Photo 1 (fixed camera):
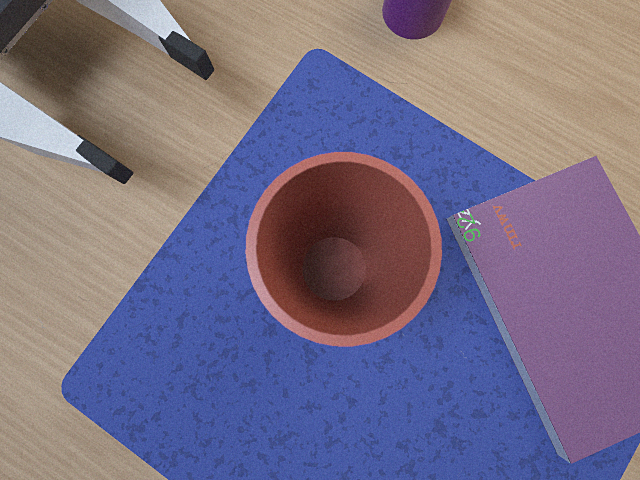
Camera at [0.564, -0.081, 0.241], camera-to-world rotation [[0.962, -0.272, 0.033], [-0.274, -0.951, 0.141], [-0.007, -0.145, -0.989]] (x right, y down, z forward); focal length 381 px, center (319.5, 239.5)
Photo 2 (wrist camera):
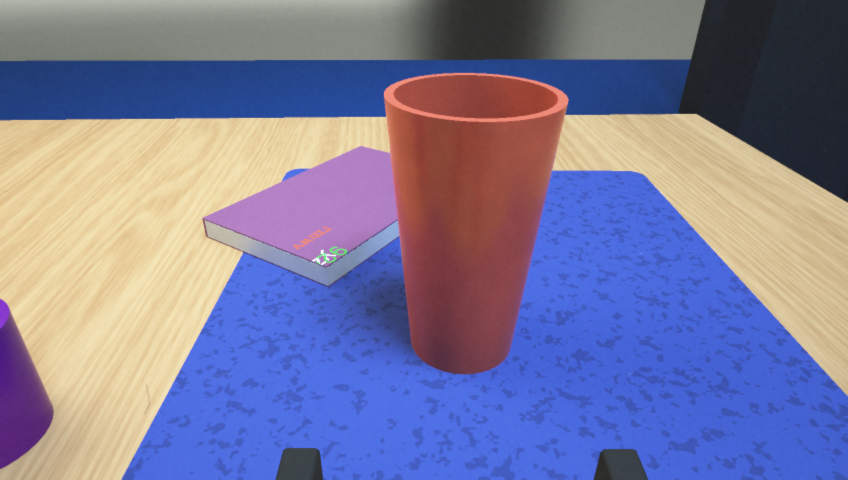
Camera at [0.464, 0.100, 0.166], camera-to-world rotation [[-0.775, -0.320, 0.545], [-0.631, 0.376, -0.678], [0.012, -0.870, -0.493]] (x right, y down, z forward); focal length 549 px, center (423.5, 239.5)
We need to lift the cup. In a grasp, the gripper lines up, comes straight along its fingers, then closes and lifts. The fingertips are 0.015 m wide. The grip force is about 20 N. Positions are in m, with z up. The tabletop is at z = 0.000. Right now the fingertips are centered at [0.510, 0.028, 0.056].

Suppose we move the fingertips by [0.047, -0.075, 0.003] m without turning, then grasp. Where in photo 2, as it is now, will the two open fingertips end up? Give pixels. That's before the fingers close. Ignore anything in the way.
[390, 261] and [560, 263]

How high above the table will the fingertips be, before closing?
0.059 m

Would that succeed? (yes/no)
no
